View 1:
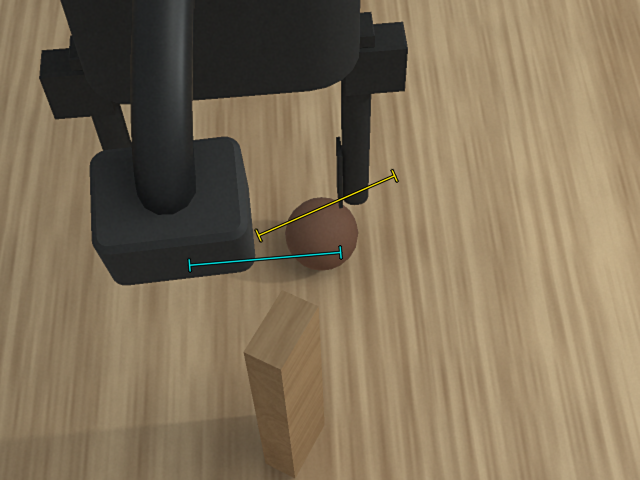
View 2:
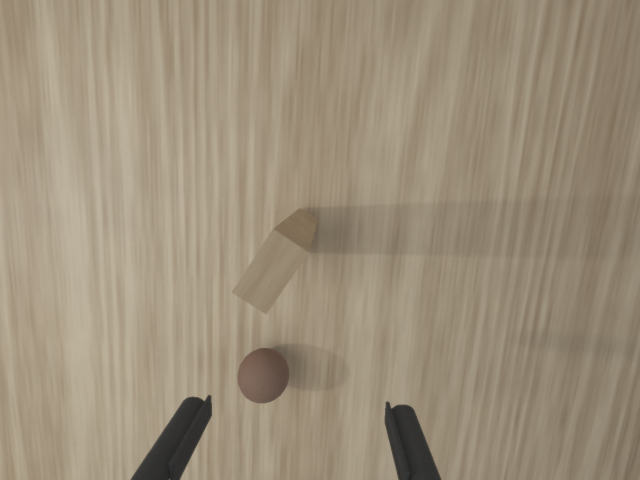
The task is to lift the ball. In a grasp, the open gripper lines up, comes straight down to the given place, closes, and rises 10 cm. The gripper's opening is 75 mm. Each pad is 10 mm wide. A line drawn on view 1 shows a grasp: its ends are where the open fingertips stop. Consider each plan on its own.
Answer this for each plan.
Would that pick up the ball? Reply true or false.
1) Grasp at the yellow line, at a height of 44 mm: false
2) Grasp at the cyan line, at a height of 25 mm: false
